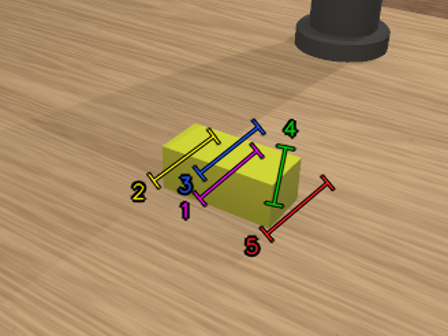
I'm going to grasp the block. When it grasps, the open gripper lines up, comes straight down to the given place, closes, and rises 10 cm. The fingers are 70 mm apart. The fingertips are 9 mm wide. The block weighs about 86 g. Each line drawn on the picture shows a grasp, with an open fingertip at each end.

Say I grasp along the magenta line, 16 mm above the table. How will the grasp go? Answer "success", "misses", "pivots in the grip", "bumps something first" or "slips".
success
